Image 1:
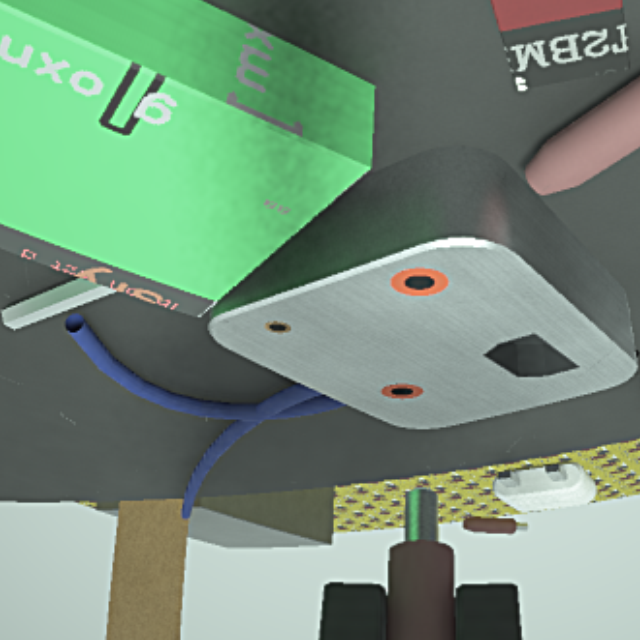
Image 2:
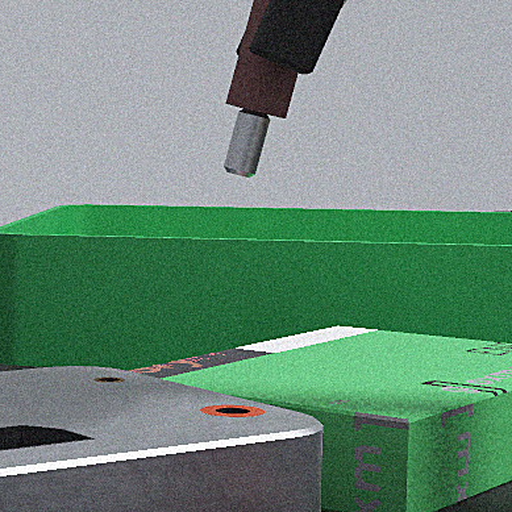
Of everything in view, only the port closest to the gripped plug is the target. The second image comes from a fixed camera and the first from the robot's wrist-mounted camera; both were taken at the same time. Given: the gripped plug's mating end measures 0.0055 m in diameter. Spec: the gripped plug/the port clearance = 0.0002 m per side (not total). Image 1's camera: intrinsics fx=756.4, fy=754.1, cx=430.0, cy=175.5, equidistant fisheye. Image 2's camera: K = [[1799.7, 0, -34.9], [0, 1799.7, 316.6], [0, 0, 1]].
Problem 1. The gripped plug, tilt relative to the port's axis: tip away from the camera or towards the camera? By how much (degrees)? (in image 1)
14° away
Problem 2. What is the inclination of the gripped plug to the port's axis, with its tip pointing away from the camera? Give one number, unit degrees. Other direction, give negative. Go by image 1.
14
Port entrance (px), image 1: (419, 282)
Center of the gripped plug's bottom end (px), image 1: (421, 492)
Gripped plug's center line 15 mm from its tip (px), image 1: (421, 575)
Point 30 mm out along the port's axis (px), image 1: (421, 435)
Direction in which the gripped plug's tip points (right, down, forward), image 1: [0.00, -0.63, 0.78]
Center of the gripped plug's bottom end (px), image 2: (238, 175)
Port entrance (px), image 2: (232, 411)
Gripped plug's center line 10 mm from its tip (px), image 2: (254, 116)
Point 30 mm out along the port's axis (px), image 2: (236, 235)
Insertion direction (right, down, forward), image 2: [0.00, 0.99, 0.13]
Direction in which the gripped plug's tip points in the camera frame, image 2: [-0.25, 0.96, 0.13]
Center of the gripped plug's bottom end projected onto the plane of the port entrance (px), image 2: (233, 411)
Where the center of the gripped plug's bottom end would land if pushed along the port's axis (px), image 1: (419, 282)
